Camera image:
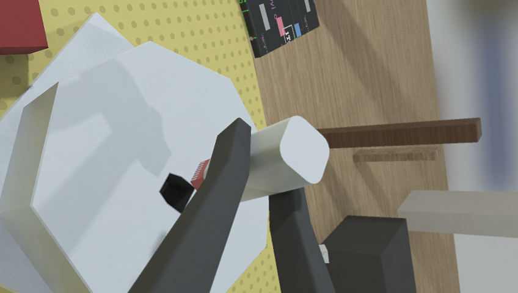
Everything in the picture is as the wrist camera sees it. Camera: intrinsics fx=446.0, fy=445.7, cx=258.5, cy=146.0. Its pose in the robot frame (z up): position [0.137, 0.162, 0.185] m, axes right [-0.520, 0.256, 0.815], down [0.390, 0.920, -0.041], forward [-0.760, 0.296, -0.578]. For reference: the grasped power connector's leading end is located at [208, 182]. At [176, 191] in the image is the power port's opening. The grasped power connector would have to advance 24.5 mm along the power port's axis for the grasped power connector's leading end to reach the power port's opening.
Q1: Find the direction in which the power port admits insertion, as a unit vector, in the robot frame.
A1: [-0.10, 0.19, -0.98]
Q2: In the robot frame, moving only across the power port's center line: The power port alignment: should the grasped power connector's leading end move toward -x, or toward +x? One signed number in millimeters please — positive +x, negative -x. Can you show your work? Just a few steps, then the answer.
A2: Move toward the bottom of the picture ≈ 1.3 mm, along [0.33, 0.93, 0.15]
Move away from the viewer ≈ 2.8 mm, along [-0.94, 0.30, 0.16]
x: 1.3 × 0.33 + 2.8 × -0.94 = -2.2 mm
=> -2.2
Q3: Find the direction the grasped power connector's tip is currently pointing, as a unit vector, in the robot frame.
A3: [-0.15, 0.28, -0.95]
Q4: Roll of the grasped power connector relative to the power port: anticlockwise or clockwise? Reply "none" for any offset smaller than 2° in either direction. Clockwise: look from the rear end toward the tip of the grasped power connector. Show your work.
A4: Across its tip, its midline runs from [194, 172] to [221, 191]
Matched to the power port, that would run from [194, 172] to [221, 191]
So it's rolled about 0°
=> none
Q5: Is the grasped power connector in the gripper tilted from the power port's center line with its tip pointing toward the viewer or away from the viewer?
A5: away
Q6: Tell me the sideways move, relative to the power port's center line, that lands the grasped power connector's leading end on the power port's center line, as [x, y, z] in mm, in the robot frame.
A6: [-2.2, 2.0, 0.6]
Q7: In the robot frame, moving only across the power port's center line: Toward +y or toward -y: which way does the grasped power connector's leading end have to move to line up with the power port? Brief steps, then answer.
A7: Move toward the bottom of the picture ≈ 1.3 mm, along [0.33, 0.93, 0.15]
Move away from the viewer ≈ 2.8 mm, along [-0.94, 0.30, 0.16]
y: 1.3 × 0.93 + 2.8 × 0.3 = 2.0 mm
=> +y
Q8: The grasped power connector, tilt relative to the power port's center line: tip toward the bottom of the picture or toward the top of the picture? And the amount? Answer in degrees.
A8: 4° down
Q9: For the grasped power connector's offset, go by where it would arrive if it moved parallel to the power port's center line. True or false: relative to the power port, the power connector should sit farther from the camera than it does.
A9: True
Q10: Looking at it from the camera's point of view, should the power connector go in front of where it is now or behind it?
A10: behind
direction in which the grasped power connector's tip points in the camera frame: [-0.62, 0.24, 0.74]
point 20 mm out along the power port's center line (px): [207, 185]
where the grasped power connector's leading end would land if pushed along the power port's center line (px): [170, 189]
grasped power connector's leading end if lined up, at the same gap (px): [214, 184]
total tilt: 6°
